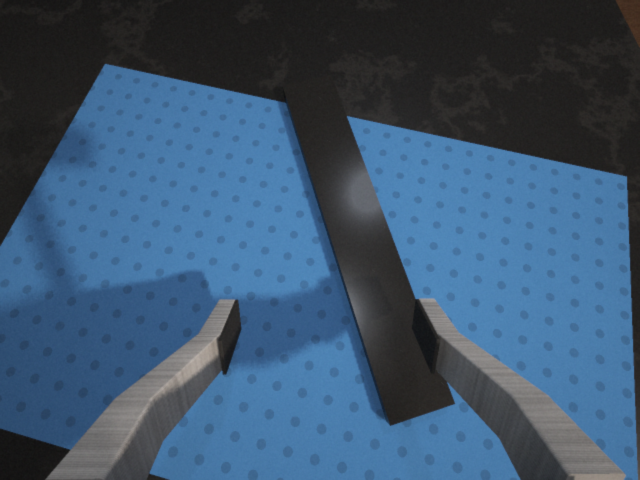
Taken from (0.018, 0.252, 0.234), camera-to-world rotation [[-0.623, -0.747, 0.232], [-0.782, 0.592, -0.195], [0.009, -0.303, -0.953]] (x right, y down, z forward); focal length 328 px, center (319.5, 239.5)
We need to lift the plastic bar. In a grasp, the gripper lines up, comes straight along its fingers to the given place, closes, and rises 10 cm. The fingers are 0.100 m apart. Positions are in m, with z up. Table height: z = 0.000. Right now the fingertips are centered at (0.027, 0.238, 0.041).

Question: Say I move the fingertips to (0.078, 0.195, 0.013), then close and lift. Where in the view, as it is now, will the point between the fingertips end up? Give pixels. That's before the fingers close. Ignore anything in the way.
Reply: (327, 223)

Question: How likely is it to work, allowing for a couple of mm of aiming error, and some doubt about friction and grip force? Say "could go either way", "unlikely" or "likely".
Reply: likely
